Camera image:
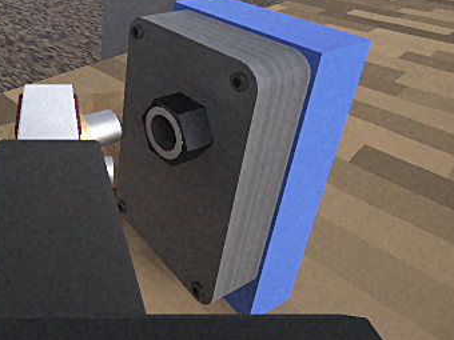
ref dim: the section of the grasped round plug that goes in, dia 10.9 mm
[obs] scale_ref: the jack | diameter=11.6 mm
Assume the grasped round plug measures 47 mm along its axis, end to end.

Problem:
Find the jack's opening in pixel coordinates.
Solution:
[162, 132]
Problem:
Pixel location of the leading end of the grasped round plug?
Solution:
[115, 124]
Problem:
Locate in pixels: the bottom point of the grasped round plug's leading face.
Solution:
[119, 136]
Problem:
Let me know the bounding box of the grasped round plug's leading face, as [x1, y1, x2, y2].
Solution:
[108, 113, 122, 136]
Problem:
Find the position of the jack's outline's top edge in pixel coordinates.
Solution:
[156, 114]
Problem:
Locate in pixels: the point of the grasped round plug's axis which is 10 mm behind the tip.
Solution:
[89, 132]
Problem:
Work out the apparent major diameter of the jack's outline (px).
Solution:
39
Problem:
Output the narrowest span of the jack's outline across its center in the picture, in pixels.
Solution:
22
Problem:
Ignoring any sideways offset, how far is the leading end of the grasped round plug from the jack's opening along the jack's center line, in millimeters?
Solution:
8.5 mm
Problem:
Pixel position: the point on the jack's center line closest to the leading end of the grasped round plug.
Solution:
[140, 139]
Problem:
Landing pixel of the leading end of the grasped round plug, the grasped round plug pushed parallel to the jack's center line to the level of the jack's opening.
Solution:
[136, 118]
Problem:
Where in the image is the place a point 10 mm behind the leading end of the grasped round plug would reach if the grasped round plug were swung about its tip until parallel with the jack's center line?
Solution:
[89, 132]
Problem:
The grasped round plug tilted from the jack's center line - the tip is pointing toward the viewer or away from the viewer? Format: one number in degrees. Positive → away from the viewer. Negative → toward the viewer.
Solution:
0
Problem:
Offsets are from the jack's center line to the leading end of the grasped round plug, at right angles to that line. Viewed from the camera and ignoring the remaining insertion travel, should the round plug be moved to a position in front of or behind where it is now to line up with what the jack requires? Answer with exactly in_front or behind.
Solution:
in_front
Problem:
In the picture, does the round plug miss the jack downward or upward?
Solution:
It misses upward in the picture.
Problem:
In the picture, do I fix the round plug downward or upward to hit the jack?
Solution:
Fix it downward in the picture.
